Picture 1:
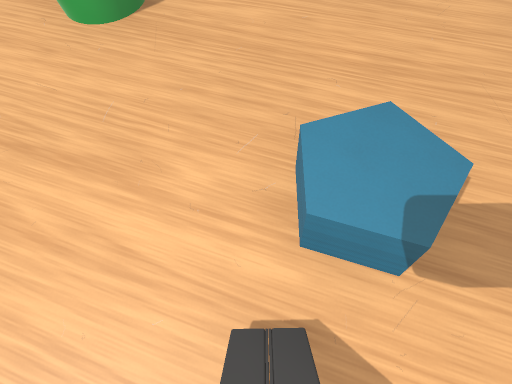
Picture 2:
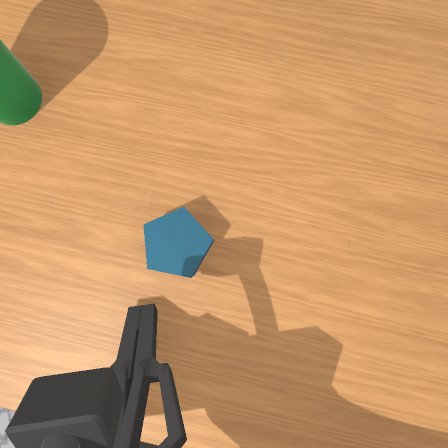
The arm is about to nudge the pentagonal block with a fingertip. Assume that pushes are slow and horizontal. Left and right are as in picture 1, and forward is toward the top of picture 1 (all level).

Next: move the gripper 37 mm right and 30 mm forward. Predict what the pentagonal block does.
It slides, and turns counterclockwise by about 20° (seen from above).
